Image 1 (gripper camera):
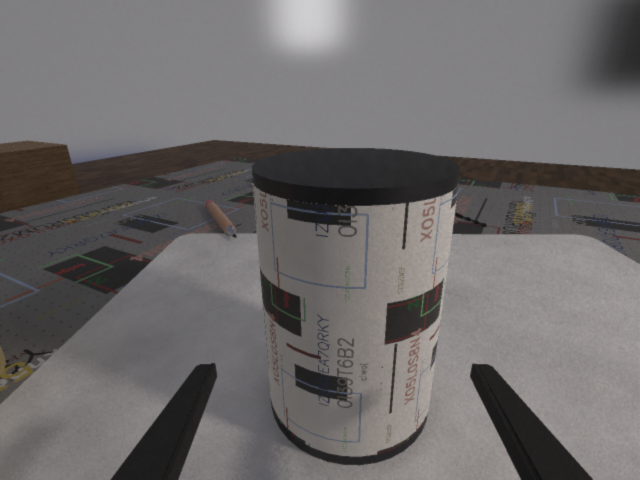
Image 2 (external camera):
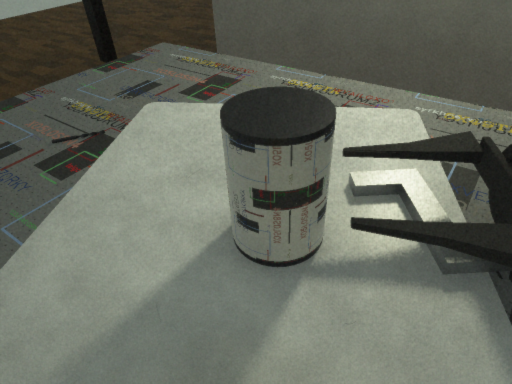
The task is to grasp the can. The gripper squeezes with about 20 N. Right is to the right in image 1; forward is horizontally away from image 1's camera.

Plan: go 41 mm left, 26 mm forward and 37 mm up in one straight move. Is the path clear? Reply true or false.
false
